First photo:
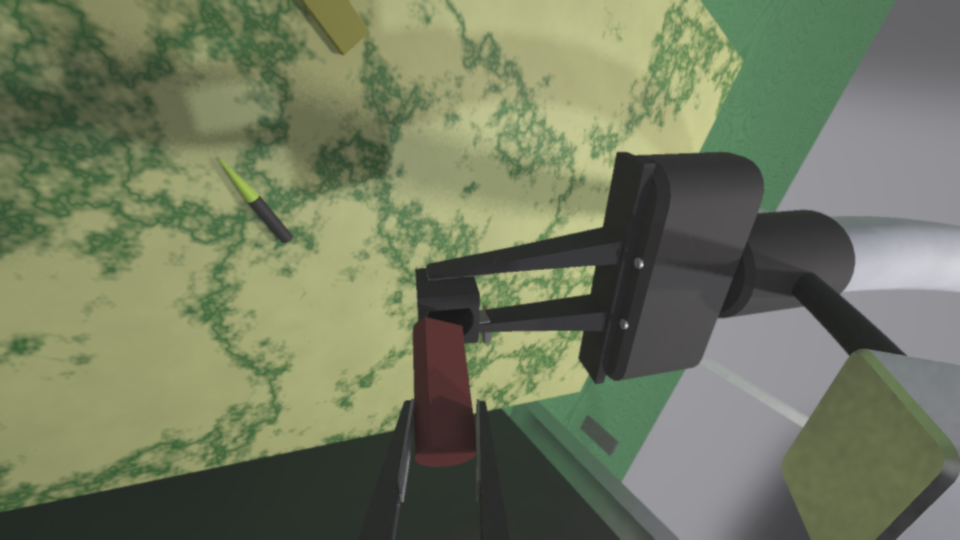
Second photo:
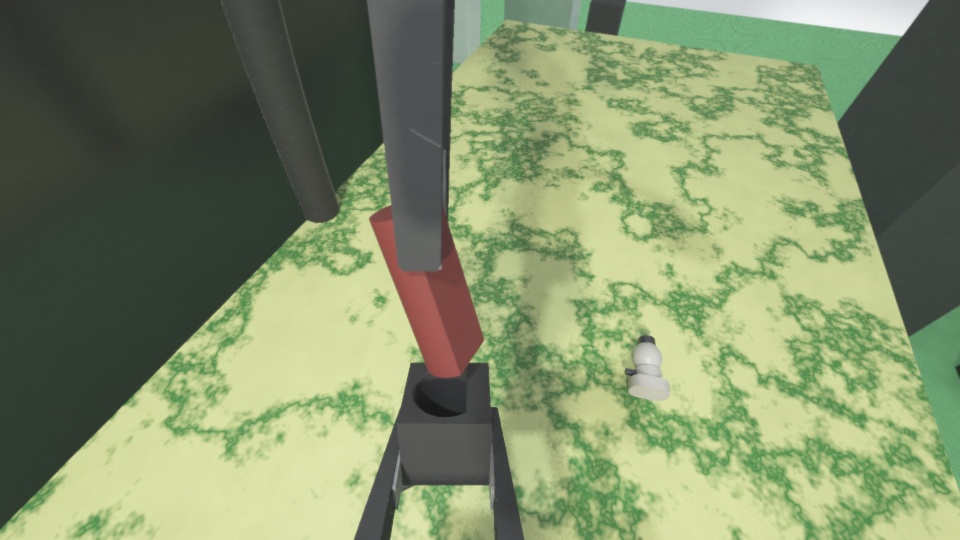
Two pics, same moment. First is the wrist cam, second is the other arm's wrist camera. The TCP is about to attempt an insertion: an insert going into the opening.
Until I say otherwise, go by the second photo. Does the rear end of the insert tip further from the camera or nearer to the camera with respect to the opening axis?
Further

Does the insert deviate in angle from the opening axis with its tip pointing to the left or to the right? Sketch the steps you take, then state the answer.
Tip at (457, 355)
20 mm back along its center line: (437, 298)
If it were straight, that would be at (457, 297)
The difference has a component of 19.5 px to the left
At about 3.58 px/mm, that's 19.5 / 3.58 = 5.4 mm
Its rear end leans asin(5.4 / 20) = 16° that way, so its tip points to the right
Answer: Right

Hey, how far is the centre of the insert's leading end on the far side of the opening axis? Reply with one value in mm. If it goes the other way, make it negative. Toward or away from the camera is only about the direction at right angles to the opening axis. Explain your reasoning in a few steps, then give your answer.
The second photo: tip at (457, 355), opening at (447, 390)
The first photo: tip at (437, 329), opening at (449, 321)
Let g be the gap along the axis, d the offset away from the second photo's camera, and s the offset to the right in the second photo
s ≈ 3.2 mm
In the second photo it looks 9.8 mm out along the axis: 0.74 g + 0.67 d - 0.01 s = 9.8
In the first photo it looks -5.2 mm across the axis (right is positive): -1.0 d + 0.08 s = -5.2
Solving: g = 8.3 mm, d = 5.5 mm
Answer: 5.5

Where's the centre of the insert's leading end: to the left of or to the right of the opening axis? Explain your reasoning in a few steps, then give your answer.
Tip at (457, 355), opening at (447, 390)
Gap along the axis ≈ 8.3 mm
Pushed straight in, it lands at (457, 377)
Its miss has a component of 10.5 px to the right
Scale that way ≈ 3.32 px/mm
Offset = 10.5 / 3.32 = 3.2 mm
Answer: Right

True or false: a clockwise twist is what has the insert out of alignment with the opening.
True
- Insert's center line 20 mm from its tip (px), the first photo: (440, 375)
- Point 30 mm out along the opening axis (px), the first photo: (459, 373)
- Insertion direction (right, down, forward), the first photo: [-0.18, -0.47, 0.86]
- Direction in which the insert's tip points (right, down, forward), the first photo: [-0.13, -0.70, 0.71]
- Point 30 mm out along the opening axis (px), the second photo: (445, 302)
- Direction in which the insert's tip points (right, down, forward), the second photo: [0.26, 0.89, 0.38]
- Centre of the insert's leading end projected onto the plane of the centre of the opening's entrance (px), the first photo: (435, 317)
